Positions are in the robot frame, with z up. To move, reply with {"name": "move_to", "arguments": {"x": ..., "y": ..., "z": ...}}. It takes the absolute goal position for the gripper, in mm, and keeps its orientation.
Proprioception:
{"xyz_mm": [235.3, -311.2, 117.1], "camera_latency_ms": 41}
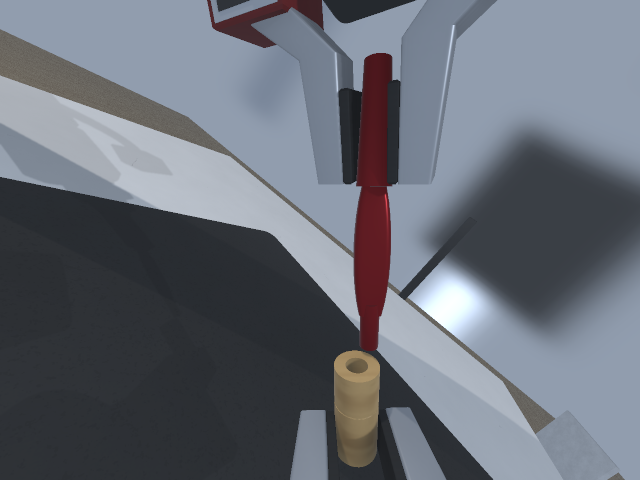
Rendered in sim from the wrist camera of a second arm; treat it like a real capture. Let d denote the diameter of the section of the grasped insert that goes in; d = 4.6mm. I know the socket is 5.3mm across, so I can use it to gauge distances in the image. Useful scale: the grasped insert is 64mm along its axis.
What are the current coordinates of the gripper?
[235.3, -311.2, 117.1]
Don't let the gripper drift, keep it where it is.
{"name": "move_to", "arguments": {"x": 235.3, "y": -311.2, "z": 117.1}}
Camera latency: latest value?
41 ms
